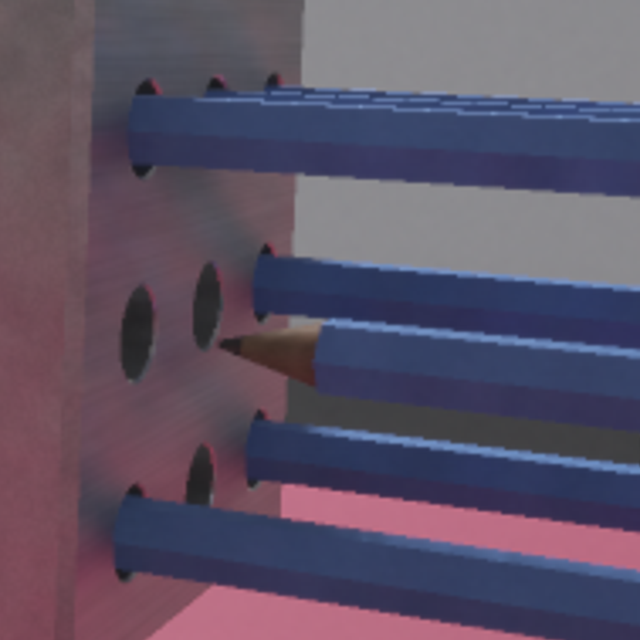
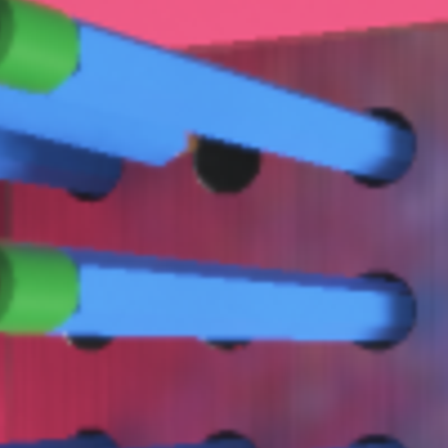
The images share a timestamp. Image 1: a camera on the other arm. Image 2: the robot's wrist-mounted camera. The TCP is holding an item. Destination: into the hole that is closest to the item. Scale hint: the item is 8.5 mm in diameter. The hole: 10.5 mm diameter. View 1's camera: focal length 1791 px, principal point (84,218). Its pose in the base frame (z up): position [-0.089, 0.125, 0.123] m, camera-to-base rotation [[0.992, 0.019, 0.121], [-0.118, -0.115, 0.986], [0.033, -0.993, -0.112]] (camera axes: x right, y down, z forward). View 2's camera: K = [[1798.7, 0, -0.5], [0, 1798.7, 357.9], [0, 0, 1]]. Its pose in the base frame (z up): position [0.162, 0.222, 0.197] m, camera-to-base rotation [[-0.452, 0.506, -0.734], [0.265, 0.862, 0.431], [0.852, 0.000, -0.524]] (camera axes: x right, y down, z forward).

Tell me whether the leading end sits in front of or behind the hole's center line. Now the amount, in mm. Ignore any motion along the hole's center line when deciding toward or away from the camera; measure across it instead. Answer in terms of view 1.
1 mm in front
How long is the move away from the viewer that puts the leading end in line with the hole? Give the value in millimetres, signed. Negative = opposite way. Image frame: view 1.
1
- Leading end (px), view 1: (218,344)
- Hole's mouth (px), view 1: (139,333)
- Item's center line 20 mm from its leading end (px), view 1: (400,364)
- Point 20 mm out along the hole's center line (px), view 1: (314,352)
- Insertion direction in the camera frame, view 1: [-0.92, -0.07, 0.39]
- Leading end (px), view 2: (198,145)
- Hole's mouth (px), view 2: (227,156)
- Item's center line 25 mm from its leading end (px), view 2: (115,122)
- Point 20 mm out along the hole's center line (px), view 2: (165,142)
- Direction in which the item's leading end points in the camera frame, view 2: [0.52, 0.02, 0.85]
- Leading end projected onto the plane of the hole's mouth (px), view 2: (226,151)
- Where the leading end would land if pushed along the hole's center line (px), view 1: (136,335)
